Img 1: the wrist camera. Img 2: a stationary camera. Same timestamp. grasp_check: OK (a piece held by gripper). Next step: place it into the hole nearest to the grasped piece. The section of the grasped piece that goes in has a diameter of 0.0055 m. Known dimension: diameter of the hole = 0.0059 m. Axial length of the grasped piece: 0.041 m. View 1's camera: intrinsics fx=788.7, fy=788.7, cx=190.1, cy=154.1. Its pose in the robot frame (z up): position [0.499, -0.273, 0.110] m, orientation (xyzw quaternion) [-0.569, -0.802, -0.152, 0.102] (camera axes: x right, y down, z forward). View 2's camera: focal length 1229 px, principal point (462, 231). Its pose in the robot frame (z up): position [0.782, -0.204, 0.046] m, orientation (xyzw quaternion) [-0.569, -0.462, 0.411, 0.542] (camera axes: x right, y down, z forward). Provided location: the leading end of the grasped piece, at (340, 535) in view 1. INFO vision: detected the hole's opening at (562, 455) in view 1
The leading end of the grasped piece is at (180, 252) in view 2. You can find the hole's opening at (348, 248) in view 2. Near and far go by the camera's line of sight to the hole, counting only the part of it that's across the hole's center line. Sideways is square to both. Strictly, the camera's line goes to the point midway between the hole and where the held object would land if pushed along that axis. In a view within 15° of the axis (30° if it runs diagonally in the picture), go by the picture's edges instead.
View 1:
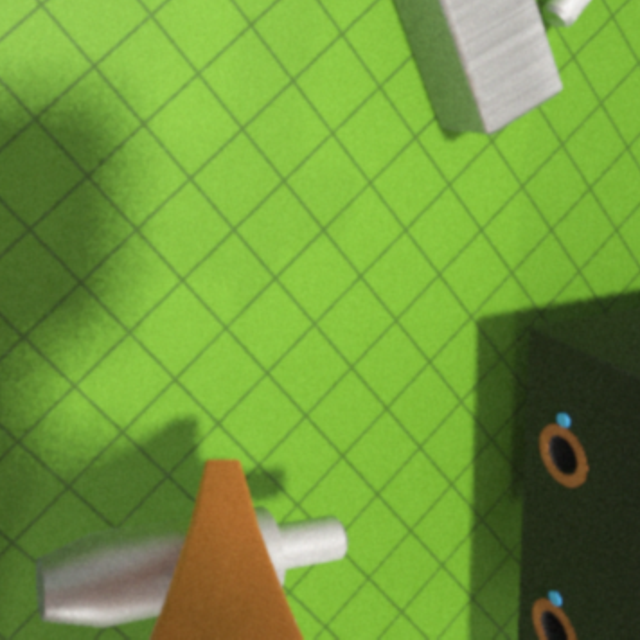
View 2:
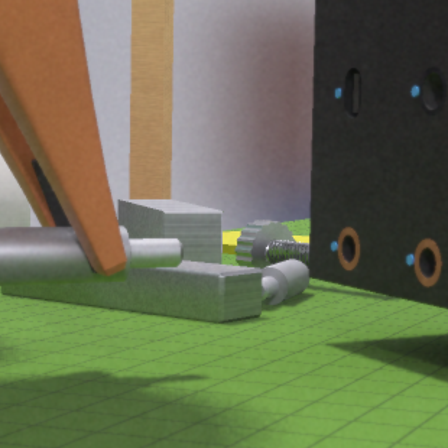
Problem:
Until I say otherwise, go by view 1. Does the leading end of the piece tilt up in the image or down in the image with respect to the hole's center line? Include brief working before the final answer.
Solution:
Leading end at (340, 535)
30 mm back along its center line: (127, 573)
If it were straight, that would be at (127, 591)
The difference has a component of 17.9 px up in the image
At about 9.08 px/mm, that's 17.9 / 9.08 = 2.0 mm
Its tail end leans asin(2.0 / 30) = 4° that way, so its leading end points down in the image
So: Down

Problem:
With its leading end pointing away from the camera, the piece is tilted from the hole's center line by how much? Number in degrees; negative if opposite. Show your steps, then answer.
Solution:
If it were straight, the piece would be seen about 65° from end-on
It's seen about 62° from end-on
Its tail end leans 65 - 62 = 3° closer to the camera, so its leading end points farther from the camera
So: 3
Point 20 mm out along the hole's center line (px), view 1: (453, 482)
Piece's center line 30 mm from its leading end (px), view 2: (16, 256)
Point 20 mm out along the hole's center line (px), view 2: (262, 251)
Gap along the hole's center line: 39.0 mm
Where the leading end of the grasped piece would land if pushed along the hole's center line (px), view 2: (356, 247)
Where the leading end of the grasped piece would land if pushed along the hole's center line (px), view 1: (564, 476)

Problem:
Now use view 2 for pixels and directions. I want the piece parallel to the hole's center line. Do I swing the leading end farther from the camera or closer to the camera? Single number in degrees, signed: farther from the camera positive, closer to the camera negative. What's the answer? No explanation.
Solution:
5

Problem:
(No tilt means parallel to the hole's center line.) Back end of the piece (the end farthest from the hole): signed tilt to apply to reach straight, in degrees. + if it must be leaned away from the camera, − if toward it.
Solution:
-5°
